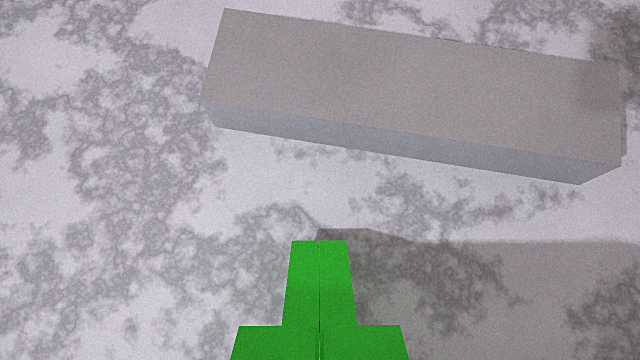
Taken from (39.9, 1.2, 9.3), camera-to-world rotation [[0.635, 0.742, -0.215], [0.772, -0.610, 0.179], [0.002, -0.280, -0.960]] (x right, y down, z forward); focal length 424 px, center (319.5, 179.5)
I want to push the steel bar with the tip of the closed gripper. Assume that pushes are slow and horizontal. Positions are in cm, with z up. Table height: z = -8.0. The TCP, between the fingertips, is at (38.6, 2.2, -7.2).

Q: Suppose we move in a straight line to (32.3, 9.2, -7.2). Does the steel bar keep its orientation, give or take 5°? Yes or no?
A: No

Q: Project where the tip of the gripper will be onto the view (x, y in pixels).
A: (349, 46)

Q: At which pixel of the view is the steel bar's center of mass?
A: (404, 98)

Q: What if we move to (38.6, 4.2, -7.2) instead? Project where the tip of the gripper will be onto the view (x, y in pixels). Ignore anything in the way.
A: (358, 226)
